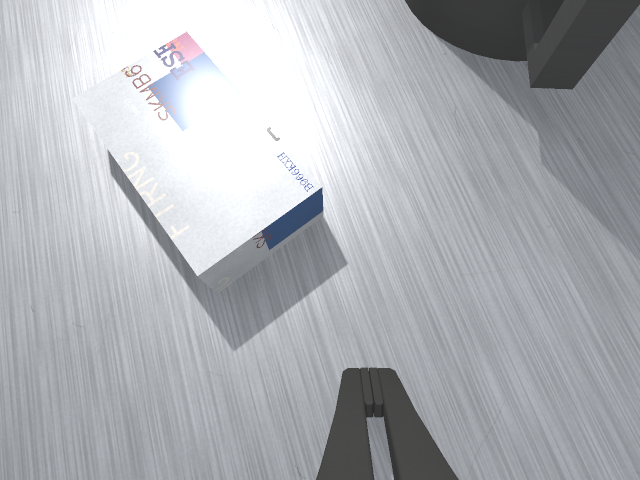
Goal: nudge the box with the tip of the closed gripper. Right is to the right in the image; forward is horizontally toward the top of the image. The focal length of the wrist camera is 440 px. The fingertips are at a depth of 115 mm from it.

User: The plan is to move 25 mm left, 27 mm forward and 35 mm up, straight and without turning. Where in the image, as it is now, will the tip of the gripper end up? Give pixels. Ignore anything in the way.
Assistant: (255, 229)

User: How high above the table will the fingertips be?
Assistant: 41 mm

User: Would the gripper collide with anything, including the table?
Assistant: No.

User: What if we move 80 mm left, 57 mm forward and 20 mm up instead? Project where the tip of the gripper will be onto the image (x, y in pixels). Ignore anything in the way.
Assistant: (66, 146)
